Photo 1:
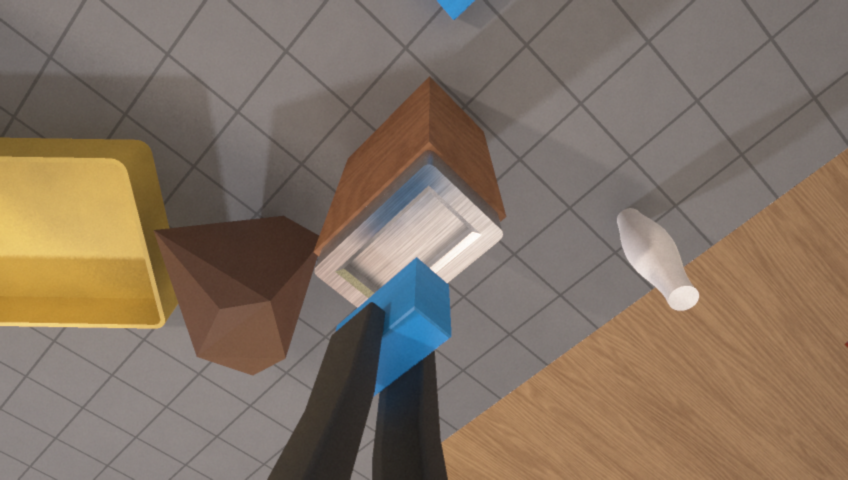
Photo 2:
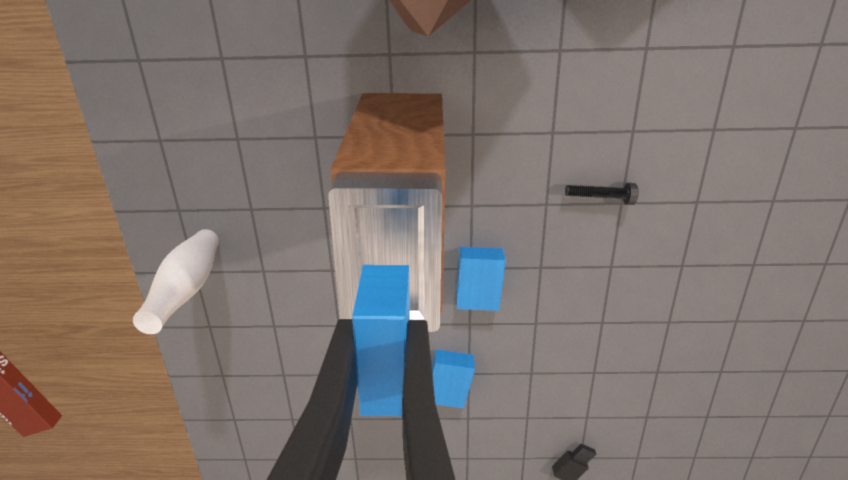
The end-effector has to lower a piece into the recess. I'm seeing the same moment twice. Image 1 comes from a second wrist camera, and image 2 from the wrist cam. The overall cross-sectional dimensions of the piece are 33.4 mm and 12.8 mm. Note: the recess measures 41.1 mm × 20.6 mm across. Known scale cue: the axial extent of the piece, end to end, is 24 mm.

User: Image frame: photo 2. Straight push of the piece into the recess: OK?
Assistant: Yes. It's lined up and straight, so slide it straight in.
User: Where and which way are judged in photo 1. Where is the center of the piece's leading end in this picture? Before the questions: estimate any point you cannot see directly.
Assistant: [391, 304]
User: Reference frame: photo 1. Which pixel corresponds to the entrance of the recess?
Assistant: [406, 253]
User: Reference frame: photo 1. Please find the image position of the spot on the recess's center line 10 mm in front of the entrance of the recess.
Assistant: [405, 269]
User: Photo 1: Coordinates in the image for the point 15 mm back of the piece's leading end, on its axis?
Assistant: [388, 337]
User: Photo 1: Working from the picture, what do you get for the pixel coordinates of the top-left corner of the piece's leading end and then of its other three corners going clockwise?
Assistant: [339, 324], [416, 258], [446, 283], [369, 346]
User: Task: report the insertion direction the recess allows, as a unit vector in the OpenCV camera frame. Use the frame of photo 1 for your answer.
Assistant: [0.01, -0.48, 0.88]
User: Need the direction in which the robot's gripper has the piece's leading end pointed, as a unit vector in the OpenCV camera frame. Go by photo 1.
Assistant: [0.01, -0.48, 0.88]
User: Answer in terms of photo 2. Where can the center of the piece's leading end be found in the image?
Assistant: [388, 312]
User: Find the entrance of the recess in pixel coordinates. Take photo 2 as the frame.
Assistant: [387, 265]
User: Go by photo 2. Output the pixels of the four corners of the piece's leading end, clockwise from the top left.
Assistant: [365, 265], [407, 265], [409, 355], [370, 355]
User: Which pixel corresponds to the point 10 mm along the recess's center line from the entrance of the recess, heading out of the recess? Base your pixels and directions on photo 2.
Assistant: [385, 281]
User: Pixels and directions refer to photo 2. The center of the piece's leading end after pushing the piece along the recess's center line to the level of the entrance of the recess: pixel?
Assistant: [394, 259]
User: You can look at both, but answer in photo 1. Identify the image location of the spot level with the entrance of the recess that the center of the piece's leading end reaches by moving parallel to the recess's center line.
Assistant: [397, 253]
